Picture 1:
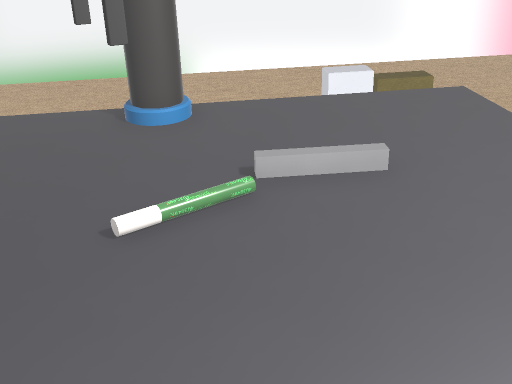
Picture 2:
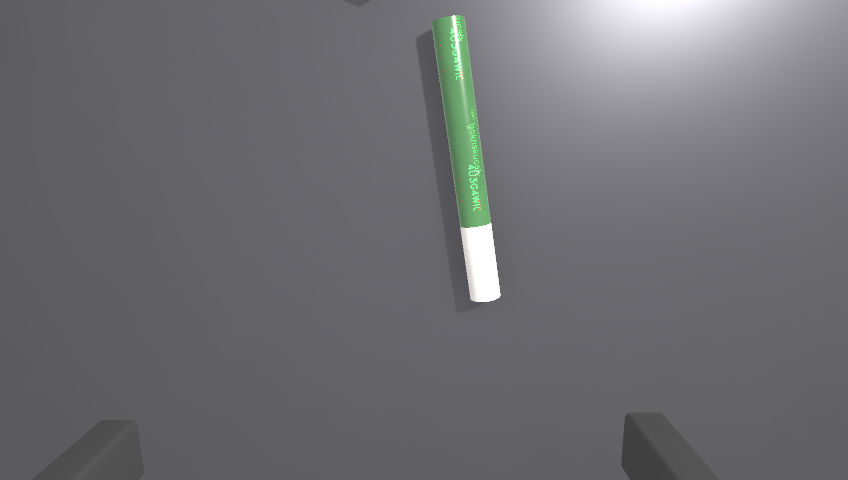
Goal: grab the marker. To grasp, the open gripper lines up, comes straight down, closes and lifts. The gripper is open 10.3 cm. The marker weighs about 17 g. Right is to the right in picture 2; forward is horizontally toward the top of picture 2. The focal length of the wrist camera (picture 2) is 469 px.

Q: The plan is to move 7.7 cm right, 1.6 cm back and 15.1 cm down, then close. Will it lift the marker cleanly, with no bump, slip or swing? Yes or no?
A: No
